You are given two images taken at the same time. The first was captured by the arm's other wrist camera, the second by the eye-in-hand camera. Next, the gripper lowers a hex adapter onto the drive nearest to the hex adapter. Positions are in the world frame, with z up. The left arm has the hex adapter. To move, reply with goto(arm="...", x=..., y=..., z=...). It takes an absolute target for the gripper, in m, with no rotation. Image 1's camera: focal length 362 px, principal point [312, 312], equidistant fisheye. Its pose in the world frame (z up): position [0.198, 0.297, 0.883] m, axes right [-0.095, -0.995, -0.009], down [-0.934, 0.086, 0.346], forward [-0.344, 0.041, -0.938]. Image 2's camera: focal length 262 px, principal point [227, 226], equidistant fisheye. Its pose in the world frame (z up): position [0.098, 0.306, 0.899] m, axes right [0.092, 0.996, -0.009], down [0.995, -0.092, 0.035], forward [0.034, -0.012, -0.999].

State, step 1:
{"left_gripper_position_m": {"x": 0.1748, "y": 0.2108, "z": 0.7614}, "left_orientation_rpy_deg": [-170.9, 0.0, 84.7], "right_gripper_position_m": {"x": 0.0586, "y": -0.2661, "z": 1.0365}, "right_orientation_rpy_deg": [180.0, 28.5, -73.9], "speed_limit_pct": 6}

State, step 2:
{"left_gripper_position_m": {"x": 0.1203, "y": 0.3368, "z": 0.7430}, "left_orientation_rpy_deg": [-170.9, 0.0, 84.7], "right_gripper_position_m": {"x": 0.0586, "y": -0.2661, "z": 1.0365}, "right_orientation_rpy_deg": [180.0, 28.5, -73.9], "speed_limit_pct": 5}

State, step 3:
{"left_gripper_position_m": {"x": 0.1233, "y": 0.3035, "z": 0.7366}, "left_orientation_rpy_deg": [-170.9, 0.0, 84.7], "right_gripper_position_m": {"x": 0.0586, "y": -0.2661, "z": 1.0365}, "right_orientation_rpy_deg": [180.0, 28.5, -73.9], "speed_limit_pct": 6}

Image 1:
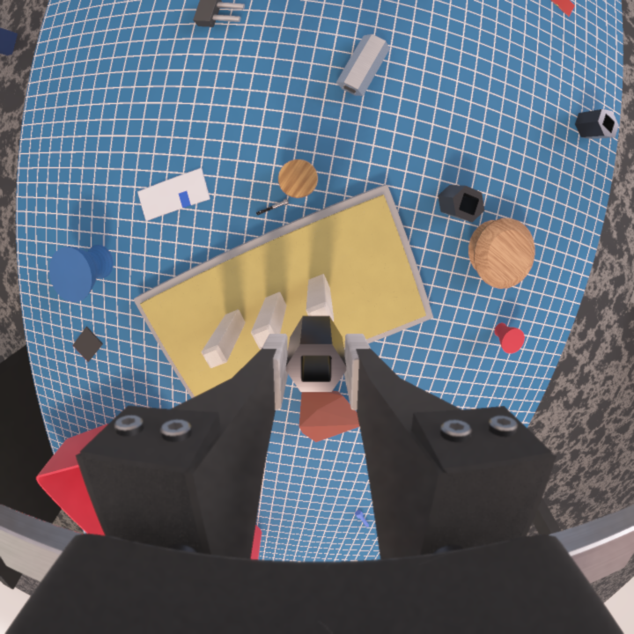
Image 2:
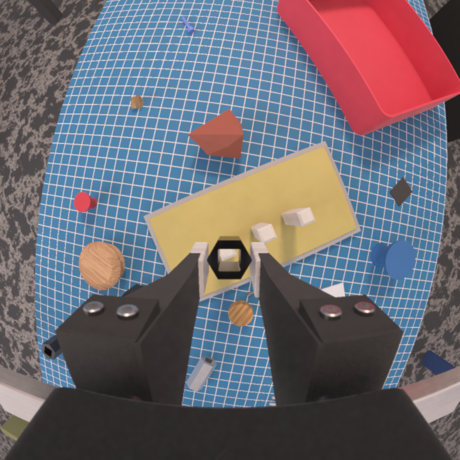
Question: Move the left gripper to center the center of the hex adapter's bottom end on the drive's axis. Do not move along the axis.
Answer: goto(arm="left", x=0.1253, y=0.3011, z=0.7366)
